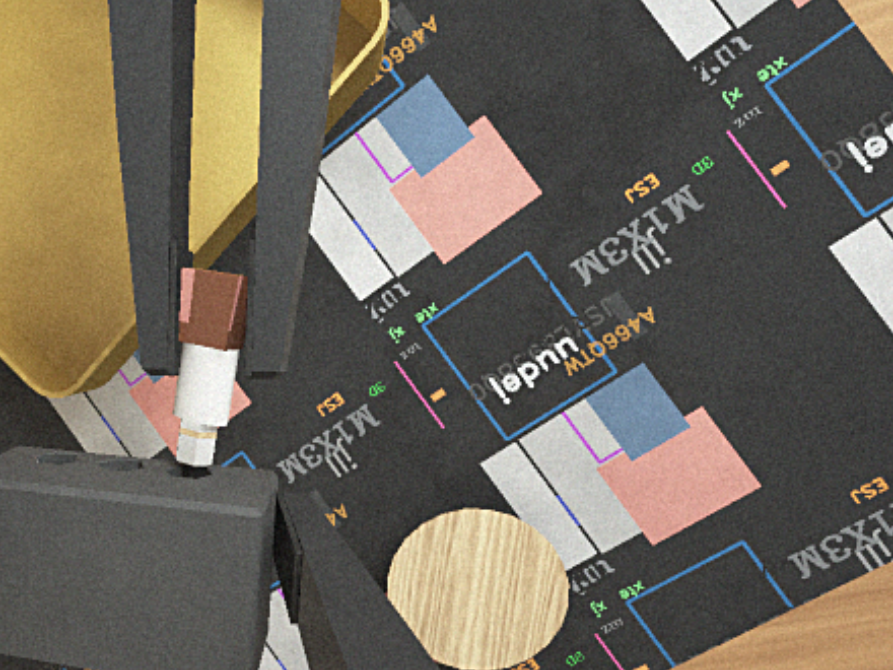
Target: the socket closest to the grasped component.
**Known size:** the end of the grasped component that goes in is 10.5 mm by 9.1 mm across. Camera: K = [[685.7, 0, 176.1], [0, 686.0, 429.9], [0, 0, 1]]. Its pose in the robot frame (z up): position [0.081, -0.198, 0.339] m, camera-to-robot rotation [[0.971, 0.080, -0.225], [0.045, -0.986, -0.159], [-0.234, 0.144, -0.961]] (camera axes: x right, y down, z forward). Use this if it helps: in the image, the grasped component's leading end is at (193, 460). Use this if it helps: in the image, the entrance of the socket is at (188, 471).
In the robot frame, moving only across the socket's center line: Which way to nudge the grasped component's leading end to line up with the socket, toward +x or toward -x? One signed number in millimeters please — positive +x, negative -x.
0
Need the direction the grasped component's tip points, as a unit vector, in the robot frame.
[-0.11, -0.99, -0.07]
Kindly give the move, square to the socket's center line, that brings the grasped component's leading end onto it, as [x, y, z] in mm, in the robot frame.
[-0.1, -0.3, 4.5]
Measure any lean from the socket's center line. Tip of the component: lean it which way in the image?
Right
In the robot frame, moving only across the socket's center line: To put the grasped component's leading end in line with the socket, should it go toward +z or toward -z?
+z
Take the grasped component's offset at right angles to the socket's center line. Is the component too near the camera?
No
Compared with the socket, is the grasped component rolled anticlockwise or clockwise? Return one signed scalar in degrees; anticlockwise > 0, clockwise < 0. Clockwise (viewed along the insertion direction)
-16
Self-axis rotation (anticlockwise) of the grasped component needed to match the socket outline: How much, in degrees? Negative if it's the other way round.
16
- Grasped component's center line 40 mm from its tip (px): (217, 301)
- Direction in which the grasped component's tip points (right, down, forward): [-0.14, 0.96, 0.25]
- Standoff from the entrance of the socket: 2 mm
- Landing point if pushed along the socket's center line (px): (193, 466)
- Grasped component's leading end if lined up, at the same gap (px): (189, 464)
